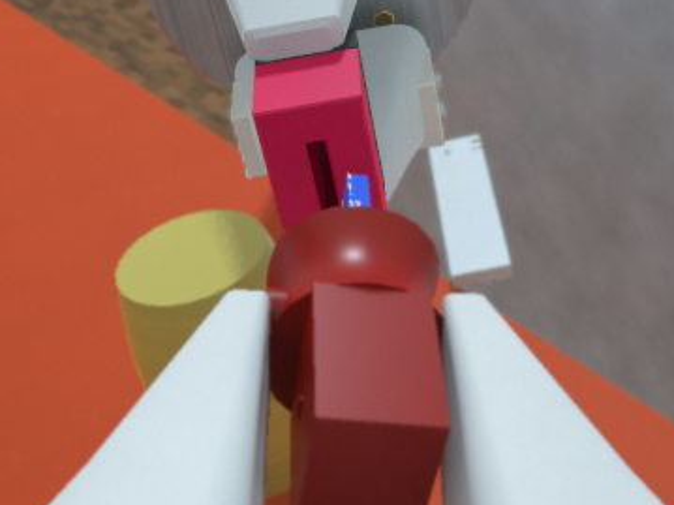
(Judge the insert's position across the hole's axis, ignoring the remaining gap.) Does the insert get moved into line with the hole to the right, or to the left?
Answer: left
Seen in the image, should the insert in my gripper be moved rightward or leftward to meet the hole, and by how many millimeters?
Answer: Leftward, 3.5 mm
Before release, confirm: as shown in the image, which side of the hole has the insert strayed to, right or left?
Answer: Right
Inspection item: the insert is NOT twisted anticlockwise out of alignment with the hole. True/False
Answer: True
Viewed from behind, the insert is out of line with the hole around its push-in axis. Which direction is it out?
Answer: Clockwise
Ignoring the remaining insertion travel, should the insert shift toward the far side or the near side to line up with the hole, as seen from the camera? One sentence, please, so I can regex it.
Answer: It should shift toward the far side.
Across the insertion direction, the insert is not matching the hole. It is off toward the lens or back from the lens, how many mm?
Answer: Toward the lens, 4.7 mm.
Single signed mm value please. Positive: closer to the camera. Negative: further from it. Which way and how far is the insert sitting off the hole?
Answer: 4.7
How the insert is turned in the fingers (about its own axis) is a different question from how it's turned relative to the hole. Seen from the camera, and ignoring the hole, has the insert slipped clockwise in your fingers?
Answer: Yes
